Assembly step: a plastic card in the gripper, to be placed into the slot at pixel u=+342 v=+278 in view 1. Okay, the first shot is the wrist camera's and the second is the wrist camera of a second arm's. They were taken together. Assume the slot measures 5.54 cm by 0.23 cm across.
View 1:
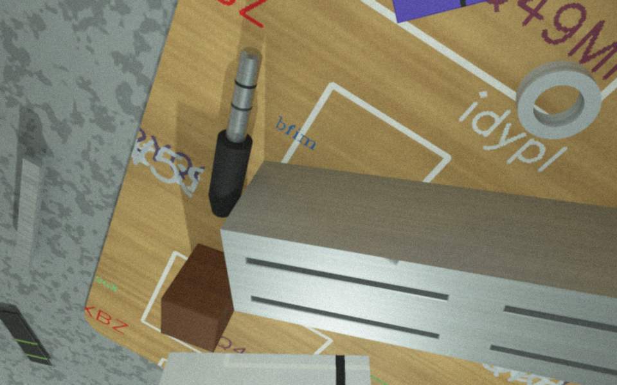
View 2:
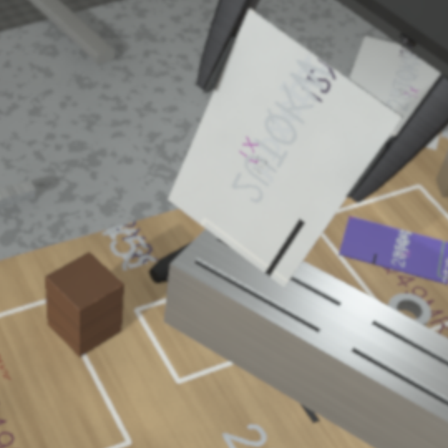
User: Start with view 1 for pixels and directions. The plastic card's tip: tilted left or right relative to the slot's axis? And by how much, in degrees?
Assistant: Left, 12°
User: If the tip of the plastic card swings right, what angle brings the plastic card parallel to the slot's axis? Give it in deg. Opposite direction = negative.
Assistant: 12
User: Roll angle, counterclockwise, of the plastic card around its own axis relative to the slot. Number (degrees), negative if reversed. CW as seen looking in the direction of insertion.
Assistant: 1
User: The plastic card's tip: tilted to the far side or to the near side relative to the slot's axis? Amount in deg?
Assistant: Far side, 5°
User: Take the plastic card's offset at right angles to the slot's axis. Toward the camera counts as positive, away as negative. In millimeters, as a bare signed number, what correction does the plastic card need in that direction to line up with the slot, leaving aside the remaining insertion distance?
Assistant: 19.4
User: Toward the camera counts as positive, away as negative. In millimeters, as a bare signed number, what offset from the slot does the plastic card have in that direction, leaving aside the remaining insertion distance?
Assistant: -19.4
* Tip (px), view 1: (268, 354)
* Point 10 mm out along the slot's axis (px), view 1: (334, 307)
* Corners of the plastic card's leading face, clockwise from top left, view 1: (174, 351), (363, 355), (363, 357), (175, 353)
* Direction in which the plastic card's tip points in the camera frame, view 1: [0.04, -0.58, 0.82]
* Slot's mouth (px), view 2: (277, 269)
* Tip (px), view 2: (225, 242)
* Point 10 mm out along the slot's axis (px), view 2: (282, 251)
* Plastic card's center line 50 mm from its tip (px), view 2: (277, 149)
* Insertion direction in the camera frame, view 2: [-0.06, 0.61, 0.79]
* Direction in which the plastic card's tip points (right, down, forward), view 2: [-0.26, 0.50, 0.83]
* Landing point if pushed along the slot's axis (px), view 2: (219, 274)
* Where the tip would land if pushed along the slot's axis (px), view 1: (287, 305)
